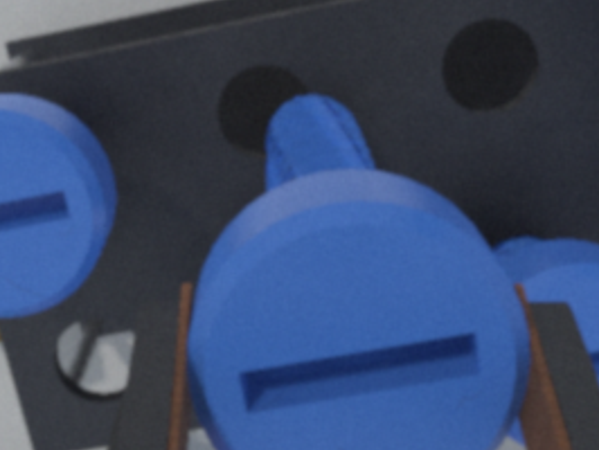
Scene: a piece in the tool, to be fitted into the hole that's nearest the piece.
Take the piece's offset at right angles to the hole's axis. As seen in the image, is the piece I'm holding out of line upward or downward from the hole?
downward

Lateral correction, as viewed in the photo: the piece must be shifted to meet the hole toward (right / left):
Left
